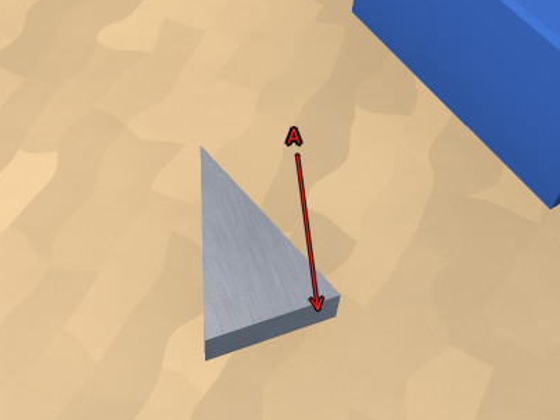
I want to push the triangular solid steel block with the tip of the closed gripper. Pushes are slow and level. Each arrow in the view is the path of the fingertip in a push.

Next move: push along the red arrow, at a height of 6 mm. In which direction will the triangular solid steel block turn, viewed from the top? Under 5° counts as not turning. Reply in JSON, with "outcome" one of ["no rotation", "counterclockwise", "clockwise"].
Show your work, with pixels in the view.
The push goes from [297, 155] to [317, 309].
In the view, it goes mostly down.
The center of mass is at [246, 265].
The push's line passes right of the center of mass.
Pushing down, right of the center of mass, turns it clockwise.
Answer: {"outcome": "clockwise"}
